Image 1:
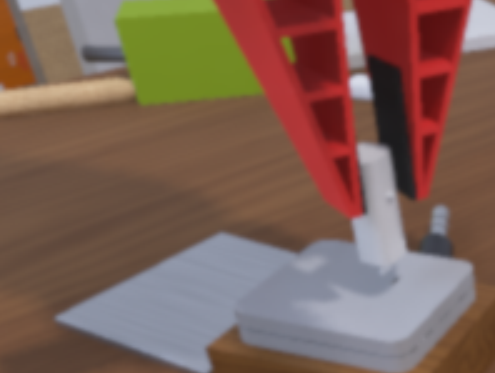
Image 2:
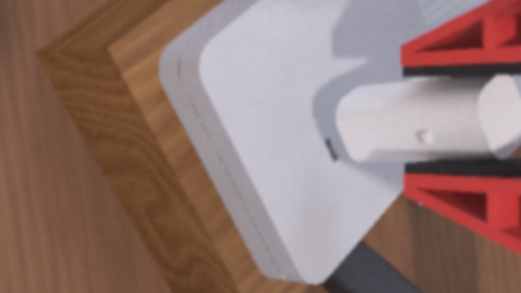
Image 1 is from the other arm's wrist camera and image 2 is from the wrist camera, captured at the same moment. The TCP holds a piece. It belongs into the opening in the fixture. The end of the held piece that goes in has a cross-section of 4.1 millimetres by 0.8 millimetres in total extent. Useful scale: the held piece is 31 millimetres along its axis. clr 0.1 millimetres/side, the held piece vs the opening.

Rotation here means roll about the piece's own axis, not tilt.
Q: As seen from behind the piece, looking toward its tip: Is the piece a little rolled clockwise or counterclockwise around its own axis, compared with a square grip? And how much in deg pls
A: Counterclockwise, 27 degrees
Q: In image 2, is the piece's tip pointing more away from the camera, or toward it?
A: Away
